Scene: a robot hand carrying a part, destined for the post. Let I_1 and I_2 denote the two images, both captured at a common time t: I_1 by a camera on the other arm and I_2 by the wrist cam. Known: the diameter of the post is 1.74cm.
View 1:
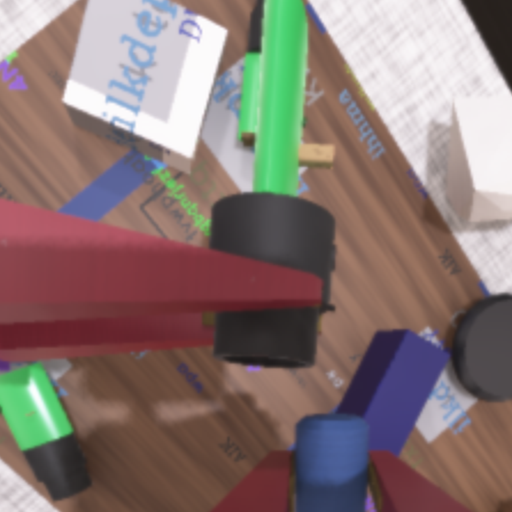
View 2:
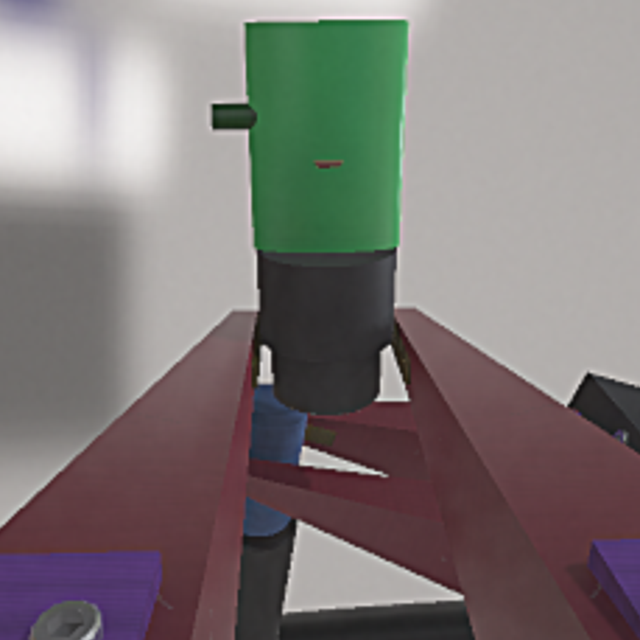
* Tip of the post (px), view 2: (271, 398)
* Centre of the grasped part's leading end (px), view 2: (326, 389)
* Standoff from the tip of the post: 12.8 mm
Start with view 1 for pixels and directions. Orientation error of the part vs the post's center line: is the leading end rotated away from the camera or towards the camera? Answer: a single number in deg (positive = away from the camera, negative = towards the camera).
-8
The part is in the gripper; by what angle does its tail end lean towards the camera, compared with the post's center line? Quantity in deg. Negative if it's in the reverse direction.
-8
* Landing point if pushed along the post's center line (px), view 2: (317, 441)
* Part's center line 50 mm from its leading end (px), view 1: (280, 117)
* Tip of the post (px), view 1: (332, 416)
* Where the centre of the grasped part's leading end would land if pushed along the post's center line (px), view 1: (264, 421)
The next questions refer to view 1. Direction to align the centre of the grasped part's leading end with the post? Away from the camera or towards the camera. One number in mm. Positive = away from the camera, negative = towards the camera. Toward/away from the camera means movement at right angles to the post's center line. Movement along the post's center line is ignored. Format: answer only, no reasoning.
+9.2
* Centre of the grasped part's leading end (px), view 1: (264, 362)
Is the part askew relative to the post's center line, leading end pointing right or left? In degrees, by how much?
Left, 4°
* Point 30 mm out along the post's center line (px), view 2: (288, 276)
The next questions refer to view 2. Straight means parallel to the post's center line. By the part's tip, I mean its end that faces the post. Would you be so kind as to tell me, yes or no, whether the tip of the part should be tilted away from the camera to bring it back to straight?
Yes
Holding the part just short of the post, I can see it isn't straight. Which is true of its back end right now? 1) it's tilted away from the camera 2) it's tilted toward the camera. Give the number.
1
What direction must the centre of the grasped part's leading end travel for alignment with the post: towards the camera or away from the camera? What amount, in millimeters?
Away, 13.7 mm
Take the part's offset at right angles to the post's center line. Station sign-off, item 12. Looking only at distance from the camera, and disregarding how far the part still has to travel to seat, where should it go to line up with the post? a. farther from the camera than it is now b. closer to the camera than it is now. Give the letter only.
a
